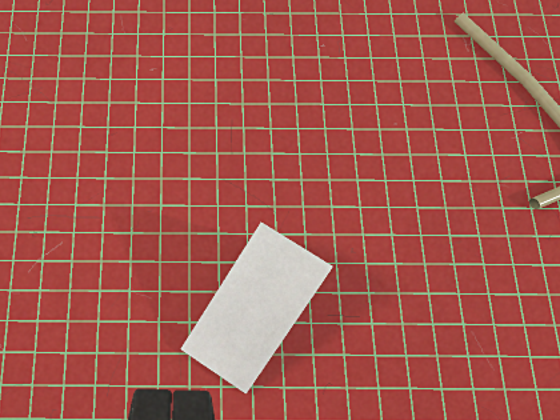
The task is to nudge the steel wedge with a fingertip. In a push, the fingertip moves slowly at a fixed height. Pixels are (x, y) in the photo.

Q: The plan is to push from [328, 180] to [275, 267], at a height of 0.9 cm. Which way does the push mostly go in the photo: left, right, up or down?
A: down

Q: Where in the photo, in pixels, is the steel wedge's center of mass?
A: [261, 294]

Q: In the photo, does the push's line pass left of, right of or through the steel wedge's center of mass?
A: Through it

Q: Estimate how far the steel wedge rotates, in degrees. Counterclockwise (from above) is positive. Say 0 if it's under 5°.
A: 0
